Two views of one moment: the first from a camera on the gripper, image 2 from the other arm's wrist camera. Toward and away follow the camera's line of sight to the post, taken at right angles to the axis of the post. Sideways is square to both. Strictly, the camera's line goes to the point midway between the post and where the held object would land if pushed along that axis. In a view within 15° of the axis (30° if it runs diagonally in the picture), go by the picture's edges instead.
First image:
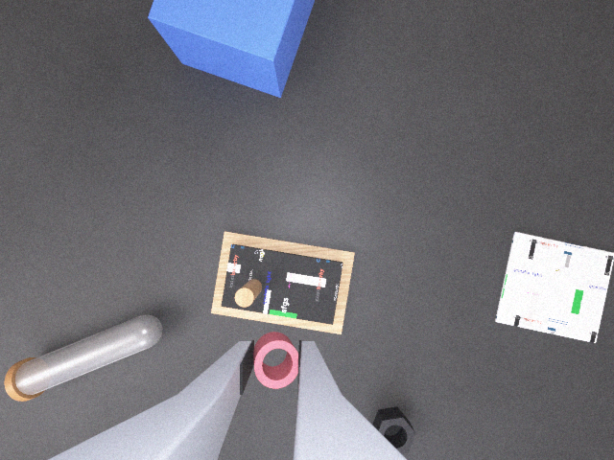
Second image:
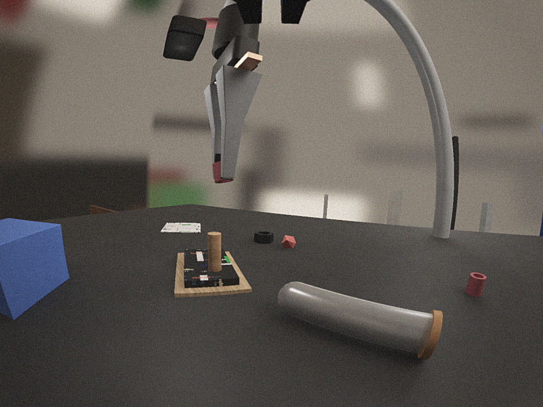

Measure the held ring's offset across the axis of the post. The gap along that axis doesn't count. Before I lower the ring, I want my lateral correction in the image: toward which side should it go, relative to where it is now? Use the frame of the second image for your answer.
The left.

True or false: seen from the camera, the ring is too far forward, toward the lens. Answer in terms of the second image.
False

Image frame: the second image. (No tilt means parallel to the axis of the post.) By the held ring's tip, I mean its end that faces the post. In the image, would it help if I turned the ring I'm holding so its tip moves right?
No

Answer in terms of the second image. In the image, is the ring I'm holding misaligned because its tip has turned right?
Yes

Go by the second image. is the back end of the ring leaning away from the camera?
yes

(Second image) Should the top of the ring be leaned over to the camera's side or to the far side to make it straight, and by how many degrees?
To the camera's side, 9 degrees.
